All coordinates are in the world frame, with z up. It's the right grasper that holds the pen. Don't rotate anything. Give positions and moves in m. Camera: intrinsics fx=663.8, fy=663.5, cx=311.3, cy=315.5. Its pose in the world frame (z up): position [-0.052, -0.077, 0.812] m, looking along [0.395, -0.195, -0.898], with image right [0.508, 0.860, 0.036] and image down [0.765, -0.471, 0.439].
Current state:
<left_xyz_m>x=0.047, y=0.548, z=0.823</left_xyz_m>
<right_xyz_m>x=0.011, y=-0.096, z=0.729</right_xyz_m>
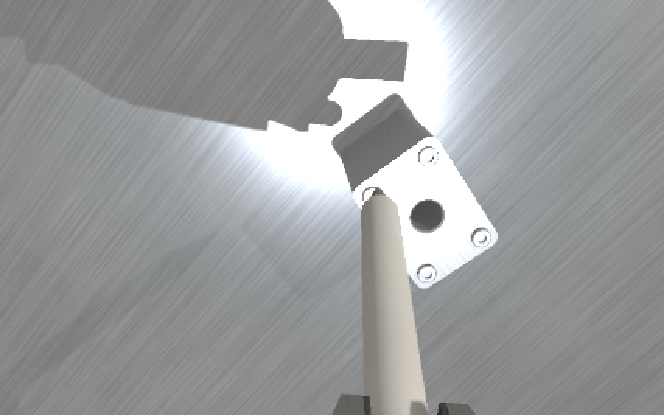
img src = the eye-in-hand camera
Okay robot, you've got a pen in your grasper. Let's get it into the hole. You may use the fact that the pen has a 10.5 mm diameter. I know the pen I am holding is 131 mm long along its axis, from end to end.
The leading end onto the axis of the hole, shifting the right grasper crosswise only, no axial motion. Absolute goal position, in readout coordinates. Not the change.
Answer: x=0.036, y=-0.086, z=0.729

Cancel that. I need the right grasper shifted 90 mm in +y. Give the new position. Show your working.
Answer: Now at x=0.011, y=-0.096, z=0.729
Move by x=0.000, y=0.090, z=0.000
x: 0.011 + 0.000 = 0.011
y: -0.096 + 0.090 = -0.006
z: 0.729 + 0.000 = 0.729
Final answer: x=0.011, y=-0.006, z=0.729
